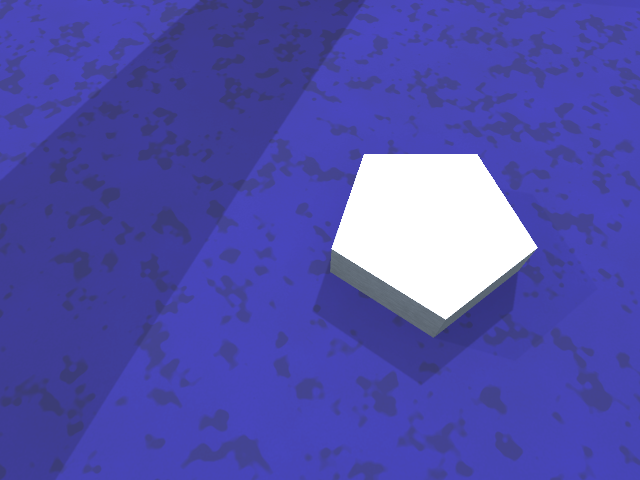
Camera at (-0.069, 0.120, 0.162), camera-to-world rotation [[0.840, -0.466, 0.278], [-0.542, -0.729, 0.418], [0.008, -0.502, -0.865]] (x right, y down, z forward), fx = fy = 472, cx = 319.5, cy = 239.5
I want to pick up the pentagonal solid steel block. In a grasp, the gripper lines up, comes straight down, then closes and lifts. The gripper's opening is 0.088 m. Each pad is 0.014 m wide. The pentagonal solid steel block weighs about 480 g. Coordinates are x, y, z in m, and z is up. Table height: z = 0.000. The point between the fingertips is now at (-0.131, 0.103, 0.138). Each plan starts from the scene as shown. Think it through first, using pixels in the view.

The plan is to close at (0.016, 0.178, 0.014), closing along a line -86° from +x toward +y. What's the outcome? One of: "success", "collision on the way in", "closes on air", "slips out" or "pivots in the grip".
Open fingertips: (352, 145) and (517, 307)
Their height above the table: 0.014 m
Way in: clear.
The fingers overlap it by 0.004 m from their tips.
Width at the pads: 0.068 m
Once gripped, the pads press on it head-on.
Weight: about 480 g
Center of mass: (425, 232), 0.004 m horizontally from the middle of where it's gripped
The pads can hold that.
Answer: success

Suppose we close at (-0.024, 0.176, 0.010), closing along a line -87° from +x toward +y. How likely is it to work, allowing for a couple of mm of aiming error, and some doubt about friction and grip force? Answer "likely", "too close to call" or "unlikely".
Open fingertips: (269, 197) and (421, 381)
Their height above the table: 0.010 m
Way in: clear.
The fingers overlap it by 0.008 m from their tips.
They meet a corner or a slope.
That's too steep for friction to hold.
Answer: unlikely
